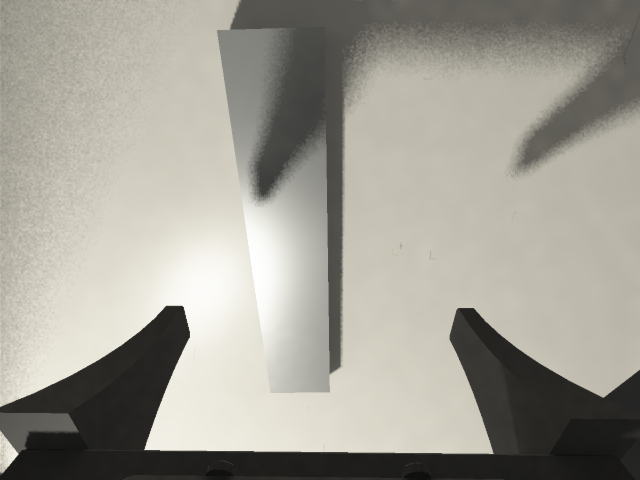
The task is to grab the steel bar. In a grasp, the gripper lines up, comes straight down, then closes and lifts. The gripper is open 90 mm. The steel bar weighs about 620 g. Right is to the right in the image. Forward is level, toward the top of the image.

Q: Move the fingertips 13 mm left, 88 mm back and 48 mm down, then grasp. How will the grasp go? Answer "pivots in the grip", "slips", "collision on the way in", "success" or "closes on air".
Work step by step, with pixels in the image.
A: Open fingertips: [225, 377] and [373, 378]
Their height above the table: 6 mm
Way in: clear.
The fingers overlap it by 6 mm from their tips.
Width at the pads: 35 mm
Once gripped, the pads press on it head-on.
Weight: about 620 g
Center of mass: [290, 256], 86 mm horizontally from the middle of where it's gripped
That's more twist than the pads can resist.
Answer: pivots in the grip
